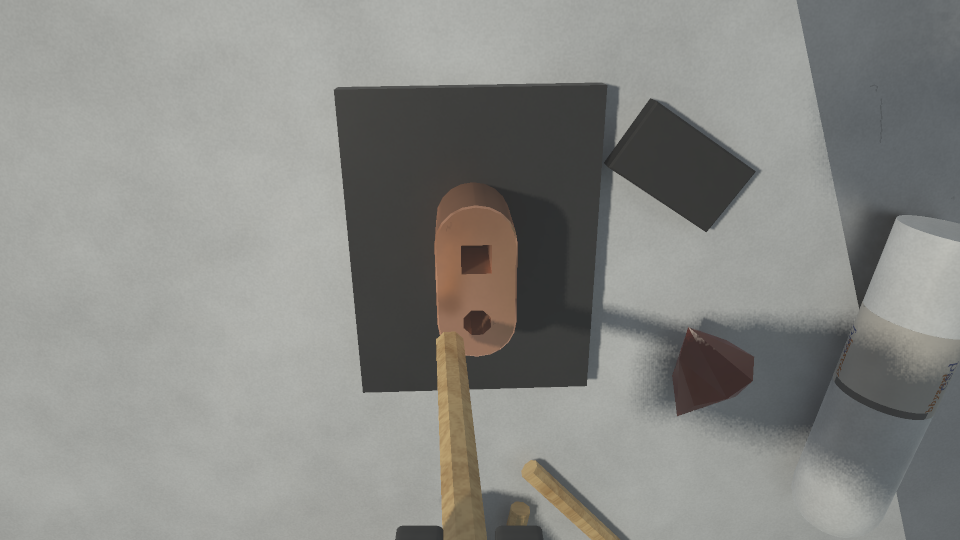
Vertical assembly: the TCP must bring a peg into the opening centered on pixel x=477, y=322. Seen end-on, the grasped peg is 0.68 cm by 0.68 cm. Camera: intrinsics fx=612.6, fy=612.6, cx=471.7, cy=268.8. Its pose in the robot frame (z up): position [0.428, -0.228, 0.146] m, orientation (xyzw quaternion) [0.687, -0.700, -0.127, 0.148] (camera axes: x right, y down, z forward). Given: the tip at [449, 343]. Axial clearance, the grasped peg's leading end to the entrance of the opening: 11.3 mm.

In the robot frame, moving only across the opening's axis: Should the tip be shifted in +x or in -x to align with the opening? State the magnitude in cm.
0.0 cm
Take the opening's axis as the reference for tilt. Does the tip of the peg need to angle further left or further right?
Further right
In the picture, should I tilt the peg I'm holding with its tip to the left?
No
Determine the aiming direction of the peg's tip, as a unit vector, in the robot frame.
[0.00, 0.04, -1.00]
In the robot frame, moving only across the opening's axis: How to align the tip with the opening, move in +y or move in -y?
-y
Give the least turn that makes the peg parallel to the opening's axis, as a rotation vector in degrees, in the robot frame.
[-2, 0, 0]
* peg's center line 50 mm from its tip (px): [460, 484]
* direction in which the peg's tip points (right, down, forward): [-0.07, -0.38, 0.92]
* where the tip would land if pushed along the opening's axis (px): [449, 322]
